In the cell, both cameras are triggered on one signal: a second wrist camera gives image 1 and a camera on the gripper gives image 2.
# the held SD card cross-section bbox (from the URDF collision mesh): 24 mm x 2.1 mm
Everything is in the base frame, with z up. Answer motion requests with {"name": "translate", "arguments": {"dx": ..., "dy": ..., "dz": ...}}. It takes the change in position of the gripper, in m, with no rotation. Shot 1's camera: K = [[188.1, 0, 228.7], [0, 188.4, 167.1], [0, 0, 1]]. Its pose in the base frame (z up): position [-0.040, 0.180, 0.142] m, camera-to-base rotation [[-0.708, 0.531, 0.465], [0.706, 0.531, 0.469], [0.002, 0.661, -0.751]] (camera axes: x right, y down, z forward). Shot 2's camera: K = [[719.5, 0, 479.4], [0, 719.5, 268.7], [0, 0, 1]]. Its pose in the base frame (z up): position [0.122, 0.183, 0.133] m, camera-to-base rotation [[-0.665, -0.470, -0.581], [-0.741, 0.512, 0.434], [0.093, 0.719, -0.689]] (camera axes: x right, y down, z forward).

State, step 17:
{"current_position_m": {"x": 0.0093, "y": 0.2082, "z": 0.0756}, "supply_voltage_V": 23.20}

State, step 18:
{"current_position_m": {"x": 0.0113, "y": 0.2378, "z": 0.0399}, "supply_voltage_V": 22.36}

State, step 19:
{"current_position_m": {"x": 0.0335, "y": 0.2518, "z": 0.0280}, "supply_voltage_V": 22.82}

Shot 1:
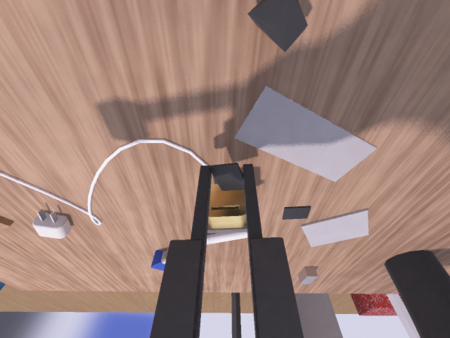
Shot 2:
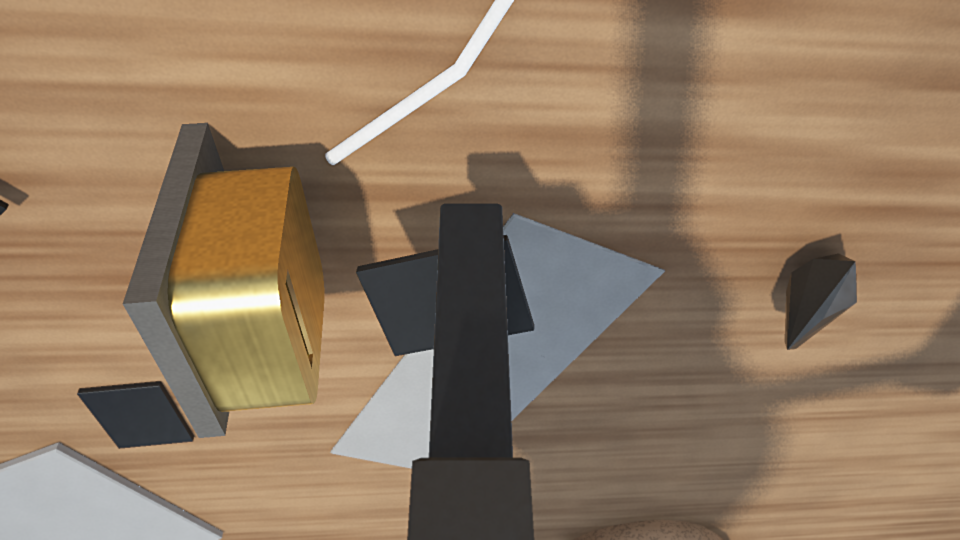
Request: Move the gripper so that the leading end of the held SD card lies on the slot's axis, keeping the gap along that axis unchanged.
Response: {"name": "translate", "arguments": {"dx": 0.0072, "dy": -0.0062, "dz": 0.0088}}
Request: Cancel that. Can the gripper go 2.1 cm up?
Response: {"name": "translate", "arguments": {"dx": 0.0000, "dy": 0.0000, "dz": 0.0210}}
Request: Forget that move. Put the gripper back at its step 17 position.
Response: {"name": "translate", "arguments": {"dx": -0.0242, "dy": -0.0436, "dz": 0.0476}}
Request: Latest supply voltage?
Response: 22.82 V
